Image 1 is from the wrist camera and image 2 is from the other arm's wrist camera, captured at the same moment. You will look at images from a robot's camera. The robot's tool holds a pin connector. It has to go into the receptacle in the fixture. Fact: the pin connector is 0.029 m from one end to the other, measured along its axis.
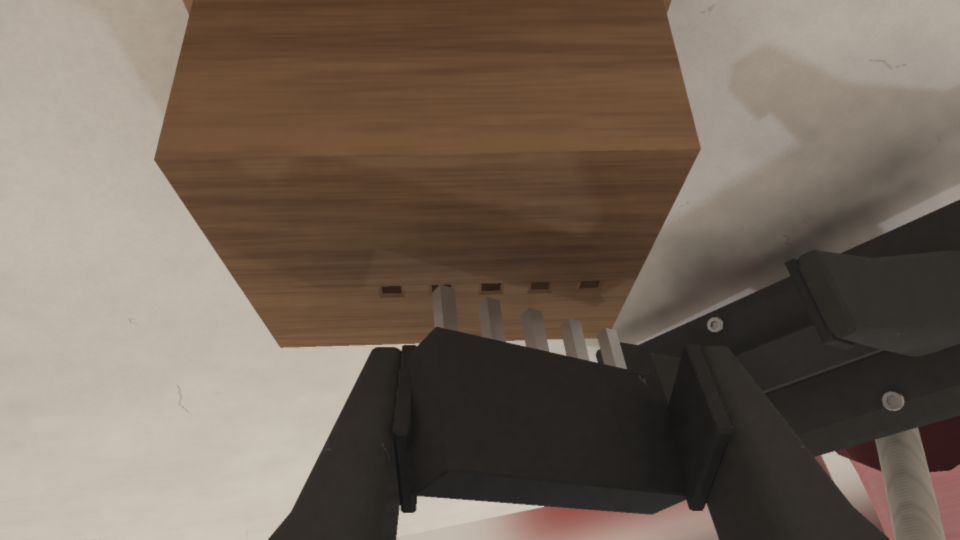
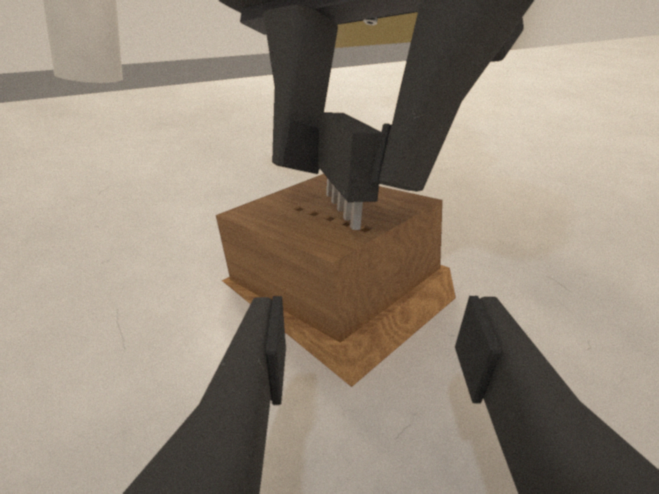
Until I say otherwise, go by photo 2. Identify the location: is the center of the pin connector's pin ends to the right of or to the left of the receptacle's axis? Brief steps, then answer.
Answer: Leading end at [341, 210], receptacle at [330, 218]
Gap along the axis ≈ 4.4 mm
Pushed straight in, it lands at [342, 222]
Its miss has a component of 11.9 px to the right
Scale that way ≈ 2.92 px/mm
Offset = 11.9 / 2.92 = 4.1 mm
Answer: Right
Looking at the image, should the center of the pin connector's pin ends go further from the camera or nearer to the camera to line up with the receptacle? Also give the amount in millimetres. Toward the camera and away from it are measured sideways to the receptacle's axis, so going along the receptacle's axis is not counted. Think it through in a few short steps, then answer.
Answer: Photo 2: leading end at [341, 210], receptacle at [330, 218]
Photo 1: leading end at [530, 313], receptacle at [491, 289]
Let g be the gap along the axis, d the offset away from photo 2's camera, and s the offset to the right in photo 2
s ≈ 4.1 mm
In photo 2 it looks 2.2 mm out along the axis: 0.92 g + 0.39 d - 0.01 s = 2.2
In photo 1 it looks 4.1 mm out along the axis: 0.89 g - 0.33 d - 0.3 s = 4.1
Solving: g = 4.3 mm, d = -4.5 mm
Answer: 4.5 mm further
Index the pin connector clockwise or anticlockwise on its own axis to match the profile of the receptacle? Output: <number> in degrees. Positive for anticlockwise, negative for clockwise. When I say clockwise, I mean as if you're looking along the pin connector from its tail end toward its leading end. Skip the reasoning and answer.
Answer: 32
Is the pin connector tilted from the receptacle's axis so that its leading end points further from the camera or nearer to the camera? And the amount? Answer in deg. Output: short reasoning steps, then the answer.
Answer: If it were straight, the pin connector would be seen about 68° from end-on
It's seen about 71° from end-on
Its tail end leans 71 - 68 = 3° further from the camera, so its leading end points nearer to the camera
Answer: 3 deg nearer
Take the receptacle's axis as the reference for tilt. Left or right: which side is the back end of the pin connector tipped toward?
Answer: Right
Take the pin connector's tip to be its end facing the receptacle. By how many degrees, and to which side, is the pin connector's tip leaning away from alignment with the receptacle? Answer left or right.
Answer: 9 degrees, left
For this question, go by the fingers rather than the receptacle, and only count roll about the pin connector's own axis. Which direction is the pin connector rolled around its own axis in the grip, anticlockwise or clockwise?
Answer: Clockwise
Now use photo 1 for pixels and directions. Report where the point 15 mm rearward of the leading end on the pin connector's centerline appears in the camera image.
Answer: [547, 400]
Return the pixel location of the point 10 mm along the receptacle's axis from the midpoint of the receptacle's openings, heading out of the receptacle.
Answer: [494, 347]
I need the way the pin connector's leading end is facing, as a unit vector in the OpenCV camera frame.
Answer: [-0.11, -0.80, 0.59]
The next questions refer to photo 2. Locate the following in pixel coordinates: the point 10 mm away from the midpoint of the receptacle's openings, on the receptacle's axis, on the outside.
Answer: [327, 190]
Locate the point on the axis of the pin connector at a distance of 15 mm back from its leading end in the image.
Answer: [344, 165]
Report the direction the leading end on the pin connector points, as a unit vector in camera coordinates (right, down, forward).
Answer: [-0.06, 0.91, 0.41]
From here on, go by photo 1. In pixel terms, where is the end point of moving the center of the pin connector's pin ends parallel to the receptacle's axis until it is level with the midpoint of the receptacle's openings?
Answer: [528, 288]
